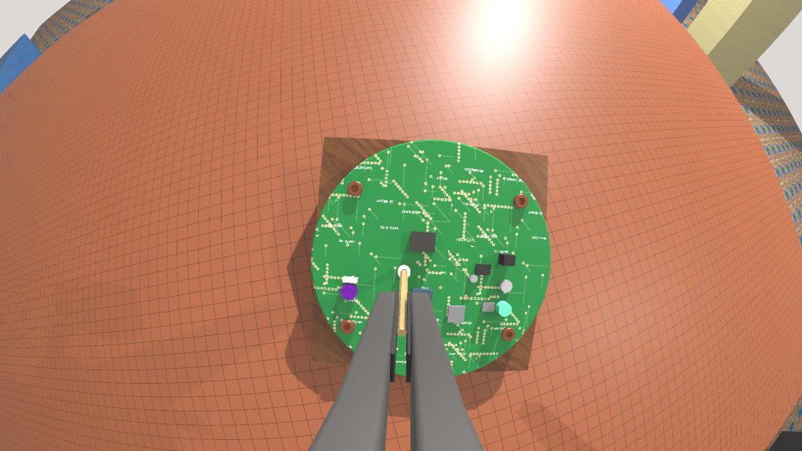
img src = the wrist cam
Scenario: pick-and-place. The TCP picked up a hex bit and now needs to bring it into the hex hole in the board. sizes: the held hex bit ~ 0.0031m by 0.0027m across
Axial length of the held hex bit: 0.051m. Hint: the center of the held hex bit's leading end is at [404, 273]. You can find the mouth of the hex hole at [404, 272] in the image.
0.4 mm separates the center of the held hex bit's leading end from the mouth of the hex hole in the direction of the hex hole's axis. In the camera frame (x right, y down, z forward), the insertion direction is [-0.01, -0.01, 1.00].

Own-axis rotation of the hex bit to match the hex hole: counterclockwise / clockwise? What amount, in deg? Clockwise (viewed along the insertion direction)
Unclear from this view: somewhere between 32° clockwise and 2° counterclockwise. A closer look or another angle would help.
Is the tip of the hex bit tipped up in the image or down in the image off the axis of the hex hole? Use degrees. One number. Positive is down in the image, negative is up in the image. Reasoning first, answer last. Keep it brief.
Tip at [404, 273]
50 mm back along its center line: [402, 330]
If it were straight, that would be at [404, 299]
The difference has a component of 32.3 px down in the image
At about 3.3 px/mm, that's 32.3 / 3.3 = 9.8 mm
Its back end leans asin(9.8 / 50) = 11° that way, so its tip points up in the image
Answer: -11
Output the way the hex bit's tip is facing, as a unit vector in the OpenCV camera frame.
[0.01, -0.20, 0.98]
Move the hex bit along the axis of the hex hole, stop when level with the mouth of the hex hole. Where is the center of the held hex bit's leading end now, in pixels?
[404, 272]
